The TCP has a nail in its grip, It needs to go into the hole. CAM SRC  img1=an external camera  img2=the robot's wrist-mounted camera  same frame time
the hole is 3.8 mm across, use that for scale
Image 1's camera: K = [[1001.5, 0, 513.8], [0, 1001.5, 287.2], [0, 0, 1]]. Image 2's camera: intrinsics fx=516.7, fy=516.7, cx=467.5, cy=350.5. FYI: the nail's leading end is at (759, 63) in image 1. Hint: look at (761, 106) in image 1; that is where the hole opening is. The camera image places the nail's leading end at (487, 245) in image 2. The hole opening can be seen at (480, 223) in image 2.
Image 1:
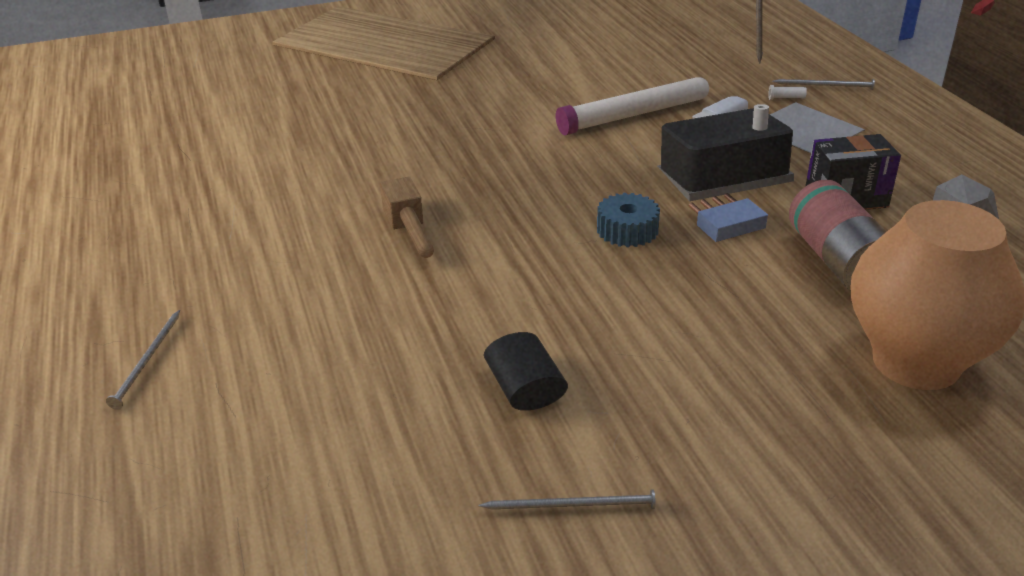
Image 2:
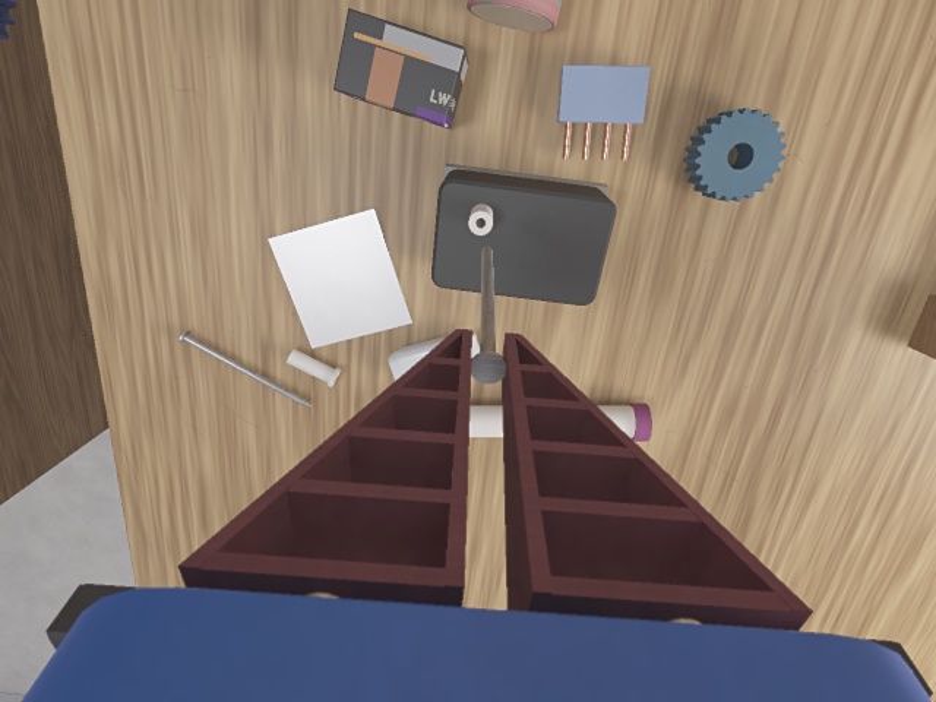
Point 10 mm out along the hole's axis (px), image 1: (762, 90)
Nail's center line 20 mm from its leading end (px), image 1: (759, 28)
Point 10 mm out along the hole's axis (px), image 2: (479, 230)
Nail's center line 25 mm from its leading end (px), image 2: (487, 278)
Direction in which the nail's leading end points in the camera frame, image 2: [0.03, -0.53, 0.85]
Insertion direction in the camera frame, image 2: [0.05, -0.45, 0.89]
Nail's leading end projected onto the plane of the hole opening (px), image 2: (488, 226)
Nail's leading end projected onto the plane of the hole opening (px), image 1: (756, 107)
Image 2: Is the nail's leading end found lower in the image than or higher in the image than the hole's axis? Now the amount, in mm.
Lower, 1 mm
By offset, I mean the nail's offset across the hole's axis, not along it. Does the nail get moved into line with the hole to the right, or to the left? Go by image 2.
left
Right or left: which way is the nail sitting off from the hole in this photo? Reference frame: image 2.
right
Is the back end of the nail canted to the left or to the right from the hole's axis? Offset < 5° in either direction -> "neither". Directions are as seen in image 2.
neither
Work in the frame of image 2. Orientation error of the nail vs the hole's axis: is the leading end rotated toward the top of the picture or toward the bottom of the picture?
Up
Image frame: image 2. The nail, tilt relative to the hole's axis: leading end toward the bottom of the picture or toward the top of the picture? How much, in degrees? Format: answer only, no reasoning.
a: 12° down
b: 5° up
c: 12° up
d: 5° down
b
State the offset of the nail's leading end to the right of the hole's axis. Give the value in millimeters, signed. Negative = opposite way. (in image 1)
-3
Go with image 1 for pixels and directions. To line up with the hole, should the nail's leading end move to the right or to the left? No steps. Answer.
Right
